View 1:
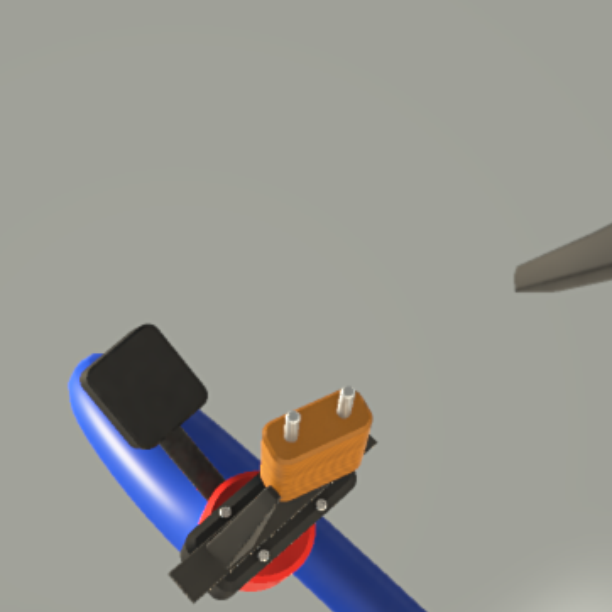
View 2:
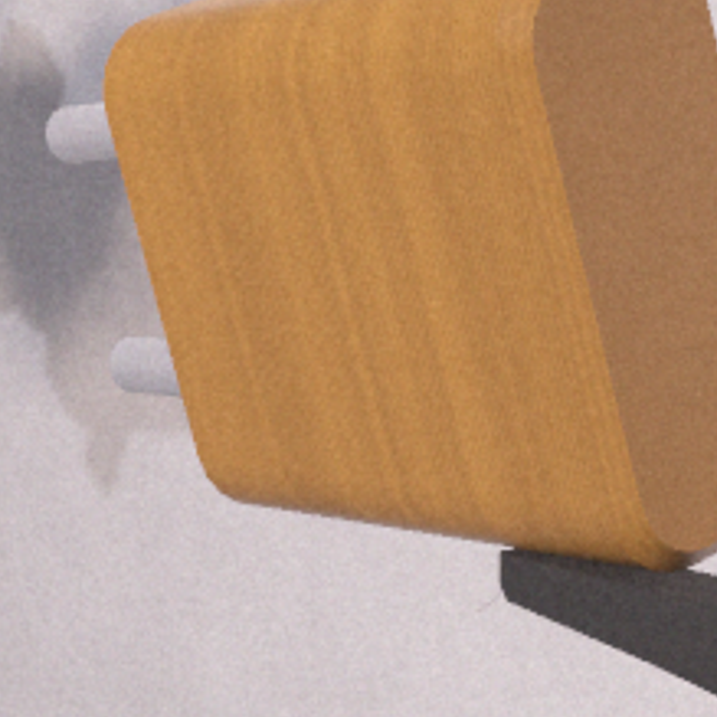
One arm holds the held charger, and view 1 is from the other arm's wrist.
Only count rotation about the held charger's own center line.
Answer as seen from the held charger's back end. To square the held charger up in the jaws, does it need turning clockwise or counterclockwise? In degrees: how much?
16 degrees clockwise

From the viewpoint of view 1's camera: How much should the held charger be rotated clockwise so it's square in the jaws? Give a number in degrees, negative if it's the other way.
-16

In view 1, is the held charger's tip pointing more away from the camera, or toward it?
toward

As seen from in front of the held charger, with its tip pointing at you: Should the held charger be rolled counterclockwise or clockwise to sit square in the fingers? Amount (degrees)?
16 degrees counterclockwise
